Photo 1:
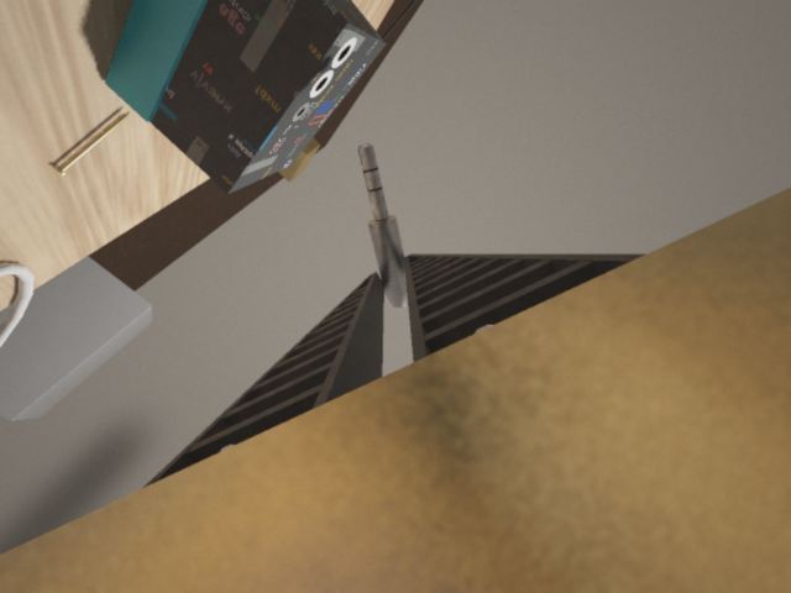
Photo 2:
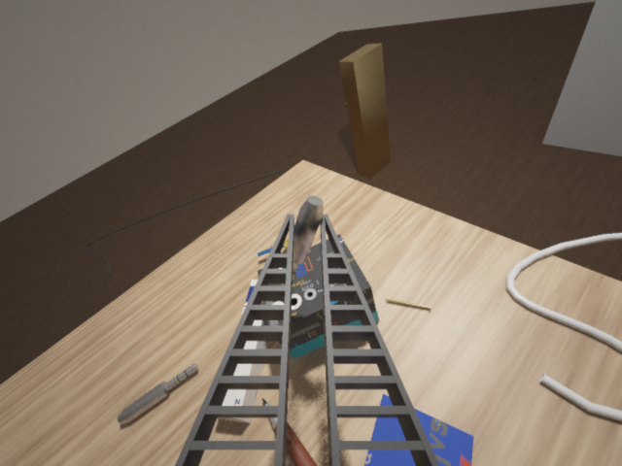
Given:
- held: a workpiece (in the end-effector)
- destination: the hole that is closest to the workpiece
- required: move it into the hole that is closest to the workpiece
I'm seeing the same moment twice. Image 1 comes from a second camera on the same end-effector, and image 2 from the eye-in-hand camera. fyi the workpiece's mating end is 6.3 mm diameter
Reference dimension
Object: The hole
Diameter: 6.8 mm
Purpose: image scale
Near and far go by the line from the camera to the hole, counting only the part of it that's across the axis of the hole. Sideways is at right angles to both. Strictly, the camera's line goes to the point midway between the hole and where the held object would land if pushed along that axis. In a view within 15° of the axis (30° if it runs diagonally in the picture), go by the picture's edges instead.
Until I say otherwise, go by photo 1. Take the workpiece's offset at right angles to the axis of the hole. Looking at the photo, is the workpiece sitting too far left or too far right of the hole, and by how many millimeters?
Too far left, 3 mm
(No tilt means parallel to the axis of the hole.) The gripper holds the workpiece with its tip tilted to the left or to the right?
The tip is tilted to the right.
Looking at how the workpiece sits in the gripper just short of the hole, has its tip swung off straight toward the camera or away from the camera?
Its tip has swung 6° toward the camera.
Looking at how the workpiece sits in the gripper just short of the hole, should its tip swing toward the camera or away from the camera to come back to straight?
Its tip should swing 6° away from the camera.
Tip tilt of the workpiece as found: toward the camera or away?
As found, the tip is tilted 6° toward the camera.
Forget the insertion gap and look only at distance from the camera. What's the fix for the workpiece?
Move it away from the camera.
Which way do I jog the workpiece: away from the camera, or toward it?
away
